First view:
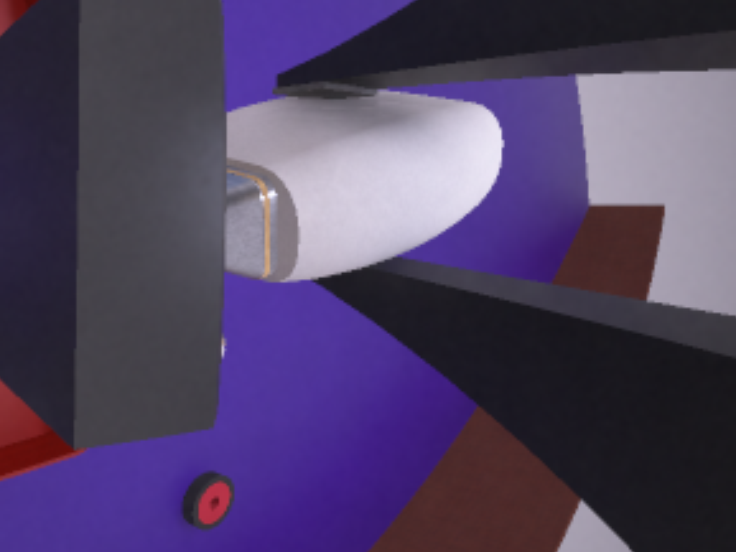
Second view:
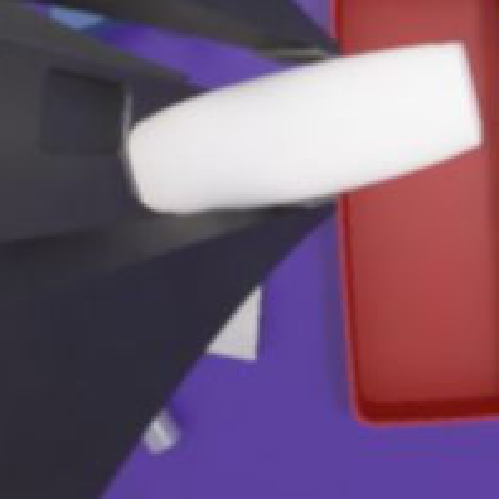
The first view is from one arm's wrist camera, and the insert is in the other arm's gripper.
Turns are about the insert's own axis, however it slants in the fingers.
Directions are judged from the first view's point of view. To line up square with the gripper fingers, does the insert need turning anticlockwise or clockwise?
anticlockwise
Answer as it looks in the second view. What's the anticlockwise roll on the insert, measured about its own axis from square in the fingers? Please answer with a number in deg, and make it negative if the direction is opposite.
9
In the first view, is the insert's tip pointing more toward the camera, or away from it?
toward
